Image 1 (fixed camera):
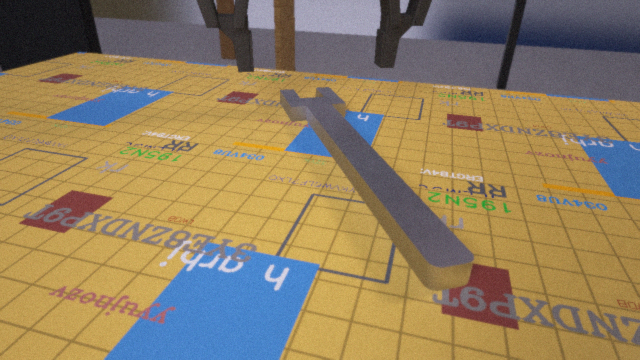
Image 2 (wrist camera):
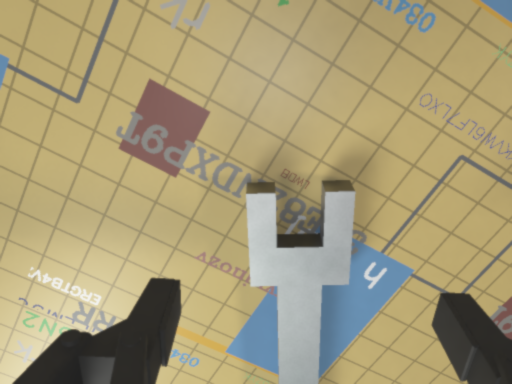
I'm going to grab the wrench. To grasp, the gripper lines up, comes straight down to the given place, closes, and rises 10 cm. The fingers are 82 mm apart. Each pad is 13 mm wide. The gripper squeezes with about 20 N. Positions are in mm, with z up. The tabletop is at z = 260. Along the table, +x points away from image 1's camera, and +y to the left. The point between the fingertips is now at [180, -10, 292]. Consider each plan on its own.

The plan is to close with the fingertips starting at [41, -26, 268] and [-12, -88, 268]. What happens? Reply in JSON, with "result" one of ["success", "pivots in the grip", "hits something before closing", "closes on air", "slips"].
{"result": "slips"}

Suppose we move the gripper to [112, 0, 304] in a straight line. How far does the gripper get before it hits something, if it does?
All the way

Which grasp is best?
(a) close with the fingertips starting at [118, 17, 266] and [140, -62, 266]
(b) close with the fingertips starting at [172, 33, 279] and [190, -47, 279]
(a)
